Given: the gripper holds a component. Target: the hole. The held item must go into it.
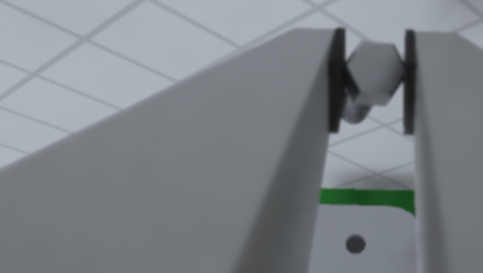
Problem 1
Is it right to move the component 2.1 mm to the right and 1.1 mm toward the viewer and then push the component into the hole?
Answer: Not yet. That move goes the wrong way. Tilt the component's tail end 9° to the left and 15° away from the viewer, pivoting on its tip. Move the component 2.1 mm to the left and 1.1 mm toward the viewer. Then push it straight in.
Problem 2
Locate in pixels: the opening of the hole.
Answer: (355, 244)
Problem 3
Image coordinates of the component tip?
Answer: (353, 110)
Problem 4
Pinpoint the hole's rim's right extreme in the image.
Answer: (365, 243)
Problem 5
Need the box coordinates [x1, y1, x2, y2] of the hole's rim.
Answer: [345, 234, 365, 253]
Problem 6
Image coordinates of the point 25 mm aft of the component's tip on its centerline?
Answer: (373, 73)
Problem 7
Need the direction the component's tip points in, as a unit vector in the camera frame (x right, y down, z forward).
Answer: [-0.20, 0.26, 0.95]
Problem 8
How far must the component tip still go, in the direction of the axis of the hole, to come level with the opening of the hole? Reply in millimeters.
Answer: 85.3 mm
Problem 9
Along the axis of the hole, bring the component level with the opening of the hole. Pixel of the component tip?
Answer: (362, 240)
